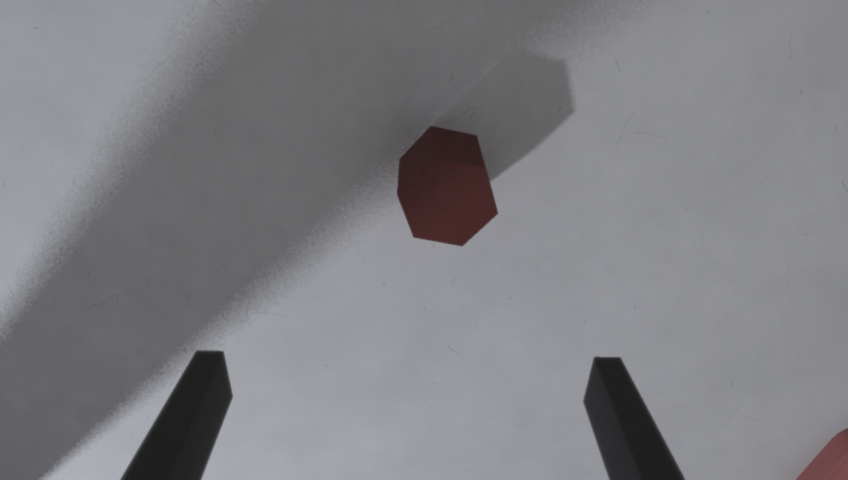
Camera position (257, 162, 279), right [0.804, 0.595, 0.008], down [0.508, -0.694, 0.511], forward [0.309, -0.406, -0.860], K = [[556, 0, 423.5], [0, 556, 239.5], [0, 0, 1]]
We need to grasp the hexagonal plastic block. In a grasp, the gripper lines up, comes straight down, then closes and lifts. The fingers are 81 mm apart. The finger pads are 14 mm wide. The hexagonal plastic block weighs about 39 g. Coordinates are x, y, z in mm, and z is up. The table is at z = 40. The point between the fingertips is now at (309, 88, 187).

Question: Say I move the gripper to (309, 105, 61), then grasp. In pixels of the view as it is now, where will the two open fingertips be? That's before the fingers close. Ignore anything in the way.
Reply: (339, 124) and (537, 129)

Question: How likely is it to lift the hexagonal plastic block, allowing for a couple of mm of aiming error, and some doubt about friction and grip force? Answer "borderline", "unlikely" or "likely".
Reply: unlikely

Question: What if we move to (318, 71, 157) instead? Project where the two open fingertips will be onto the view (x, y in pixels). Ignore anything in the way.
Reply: (260, 349) and (541, 353)

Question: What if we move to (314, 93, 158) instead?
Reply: (286, 294) and (587, 300)
